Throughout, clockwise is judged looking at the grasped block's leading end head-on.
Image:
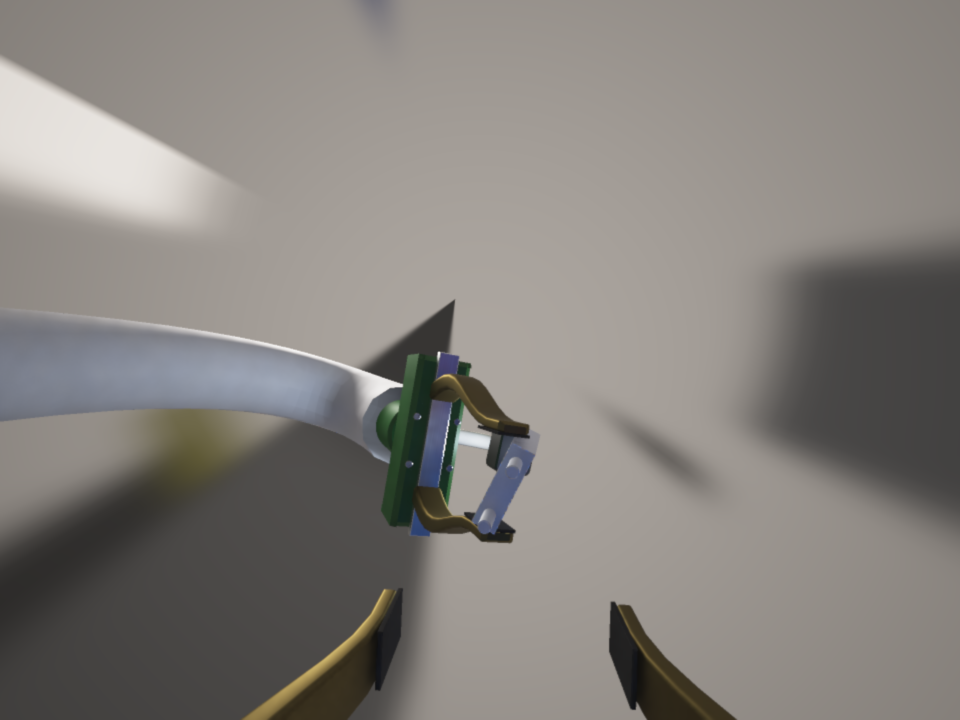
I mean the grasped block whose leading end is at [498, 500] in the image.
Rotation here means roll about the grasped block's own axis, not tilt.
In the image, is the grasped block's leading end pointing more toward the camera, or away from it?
Toward

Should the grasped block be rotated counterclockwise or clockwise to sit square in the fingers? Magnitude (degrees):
Counterclockwise, 19 degrees
